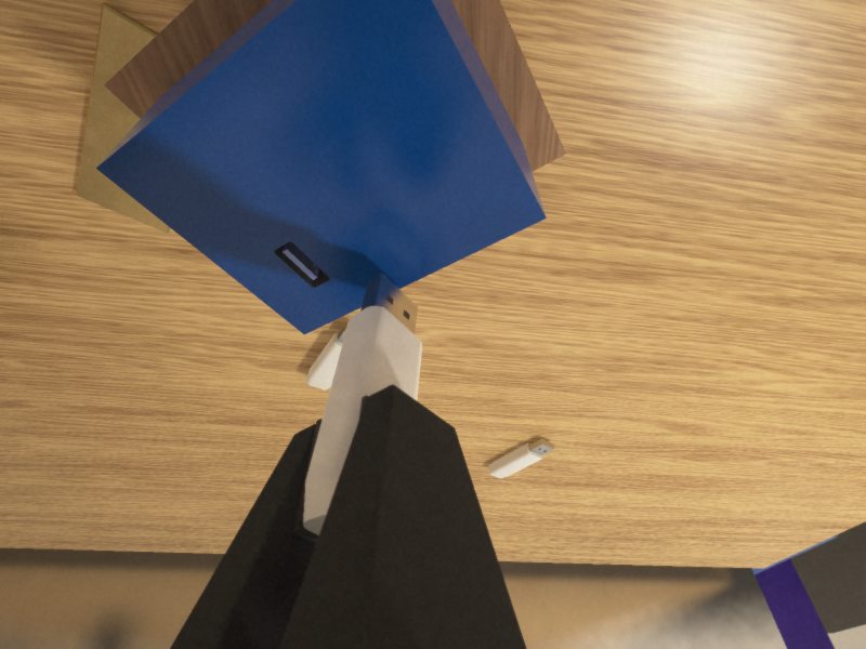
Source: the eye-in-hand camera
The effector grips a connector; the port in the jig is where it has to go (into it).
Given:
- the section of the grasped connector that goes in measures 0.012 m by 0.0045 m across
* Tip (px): (393, 294)
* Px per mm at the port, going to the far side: 3.4
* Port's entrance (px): (302, 265)
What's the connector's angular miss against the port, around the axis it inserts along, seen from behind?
7 degrees counterclockwise
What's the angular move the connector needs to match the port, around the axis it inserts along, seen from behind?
7 degrees clockwise
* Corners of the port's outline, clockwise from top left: (272, 251), (290, 240), (331, 279), (313, 288)
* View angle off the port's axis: 42 degrees
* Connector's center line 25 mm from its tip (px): (377, 383)
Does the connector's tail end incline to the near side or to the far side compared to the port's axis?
Near side
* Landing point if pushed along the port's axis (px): (394, 279)
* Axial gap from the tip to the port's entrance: 4.9 mm
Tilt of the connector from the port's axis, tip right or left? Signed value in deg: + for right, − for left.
5
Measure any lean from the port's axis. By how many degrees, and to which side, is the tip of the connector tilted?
5° to the right
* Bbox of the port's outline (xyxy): [272, 240, 331, 288]
